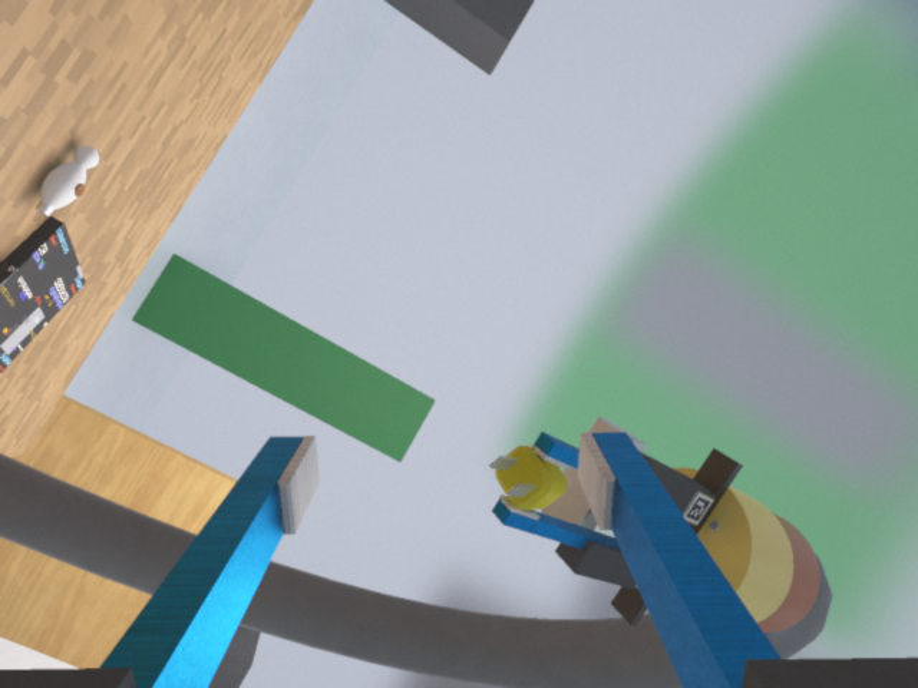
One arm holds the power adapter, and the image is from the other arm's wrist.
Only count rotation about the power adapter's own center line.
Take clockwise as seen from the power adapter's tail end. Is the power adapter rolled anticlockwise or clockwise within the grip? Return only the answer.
Anticlockwise
